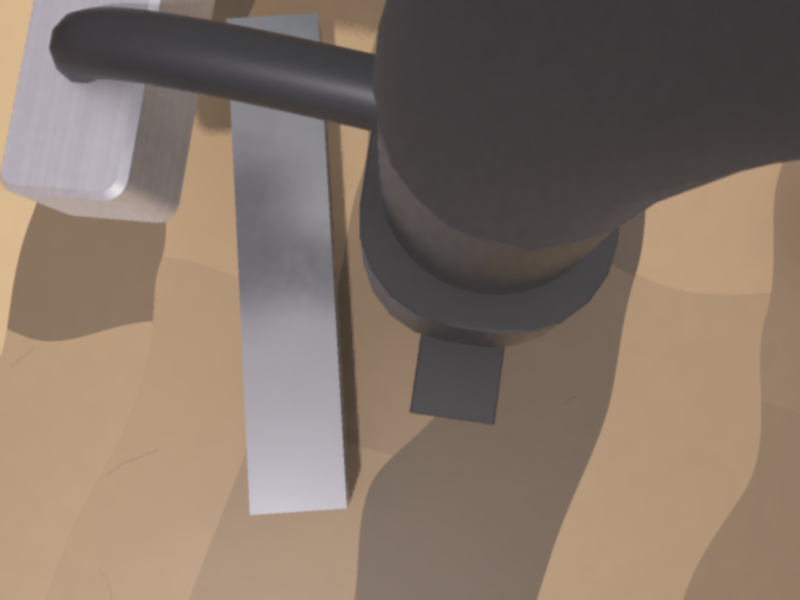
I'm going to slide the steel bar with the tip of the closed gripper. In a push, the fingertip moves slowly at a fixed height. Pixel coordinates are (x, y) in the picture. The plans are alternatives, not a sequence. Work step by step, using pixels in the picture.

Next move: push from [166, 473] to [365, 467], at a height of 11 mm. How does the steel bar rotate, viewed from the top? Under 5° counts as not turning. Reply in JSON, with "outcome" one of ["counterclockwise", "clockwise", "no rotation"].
Center of mass: [288, 263]
Looking along the push, its line passes 64 mm right of the center of mass.
Pushing on the right turns it counterclockwise.
Answer: {"outcome": "counterclockwise"}

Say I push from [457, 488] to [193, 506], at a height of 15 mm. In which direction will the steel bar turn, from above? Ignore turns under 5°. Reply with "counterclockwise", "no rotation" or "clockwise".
Center of mass: [288, 263]
Looking along the push, its line passes 73 mm left of the center of mass.
Pushing on the left turns it clockwise.
Answer: clockwise

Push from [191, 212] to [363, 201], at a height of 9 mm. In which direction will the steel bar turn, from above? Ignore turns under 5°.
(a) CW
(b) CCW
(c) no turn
Center of mass: [288, 263]
Looking along the push, its line passes 19 mm left of the center of mass.
Pushing on the left turns it clockwise.
Answer: a
